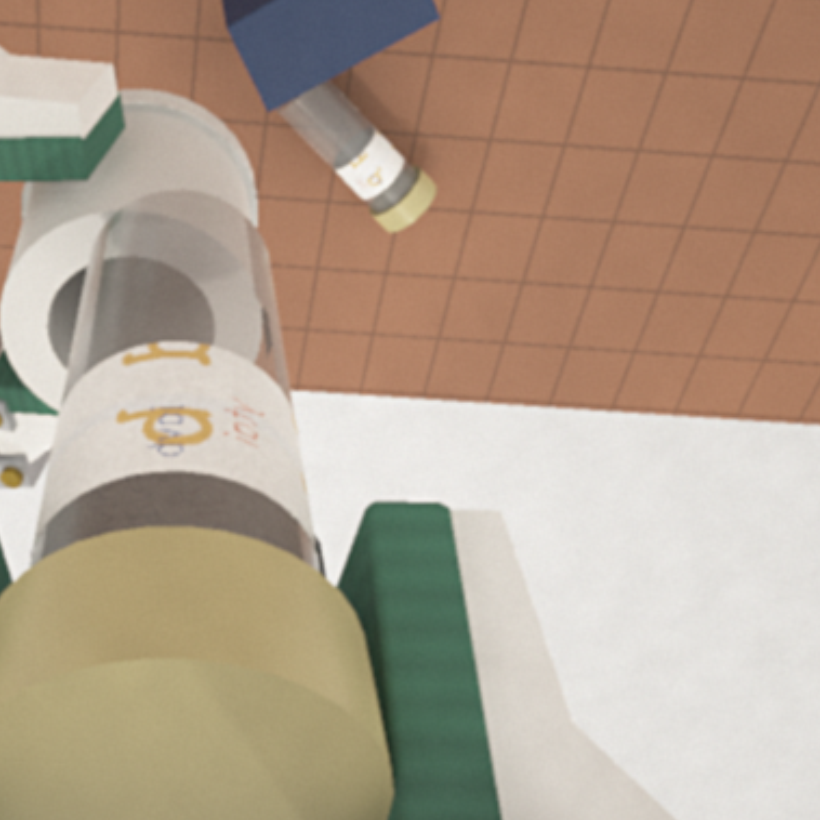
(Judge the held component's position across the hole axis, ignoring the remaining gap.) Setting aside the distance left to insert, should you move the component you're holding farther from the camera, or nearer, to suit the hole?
Farther
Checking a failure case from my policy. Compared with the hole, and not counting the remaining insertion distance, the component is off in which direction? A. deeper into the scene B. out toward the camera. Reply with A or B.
B
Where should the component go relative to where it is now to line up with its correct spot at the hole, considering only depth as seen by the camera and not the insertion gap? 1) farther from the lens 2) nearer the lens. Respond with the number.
1
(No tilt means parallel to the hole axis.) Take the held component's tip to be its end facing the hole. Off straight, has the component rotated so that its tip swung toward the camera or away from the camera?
Away from the camera
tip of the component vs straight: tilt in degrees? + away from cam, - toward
+3.9°
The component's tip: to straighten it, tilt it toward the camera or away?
Toward, by 3.9°.
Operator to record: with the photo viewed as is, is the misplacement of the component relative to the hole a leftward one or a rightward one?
Rightward
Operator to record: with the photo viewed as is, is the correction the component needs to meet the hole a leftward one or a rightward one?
Leftward
